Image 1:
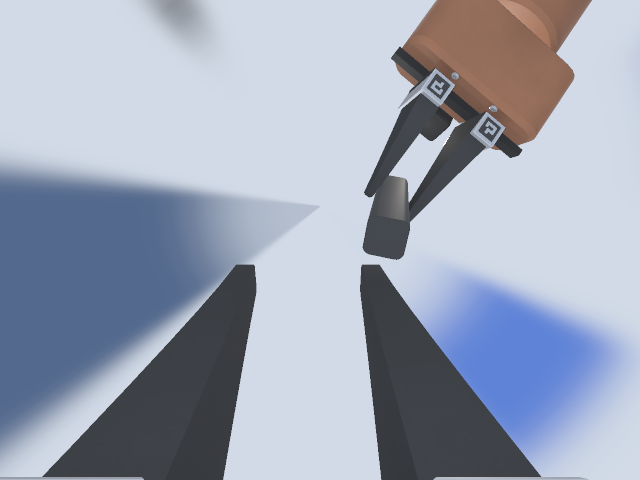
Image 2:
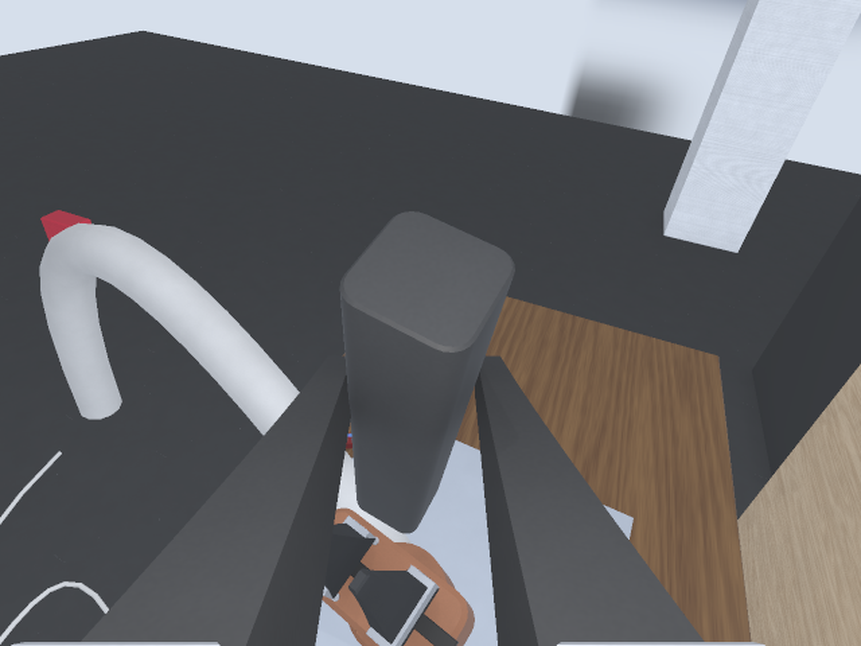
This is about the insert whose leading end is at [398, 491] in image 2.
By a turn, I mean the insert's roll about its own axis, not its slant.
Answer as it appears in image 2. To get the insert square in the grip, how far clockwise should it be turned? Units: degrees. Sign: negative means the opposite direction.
-28
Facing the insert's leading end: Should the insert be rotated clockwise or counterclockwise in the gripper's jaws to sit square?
Clockwise
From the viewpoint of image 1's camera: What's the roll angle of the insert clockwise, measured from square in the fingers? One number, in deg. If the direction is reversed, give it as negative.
-28
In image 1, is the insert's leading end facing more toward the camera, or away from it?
Toward
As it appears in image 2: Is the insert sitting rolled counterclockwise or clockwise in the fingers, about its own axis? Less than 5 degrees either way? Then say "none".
Clockwise
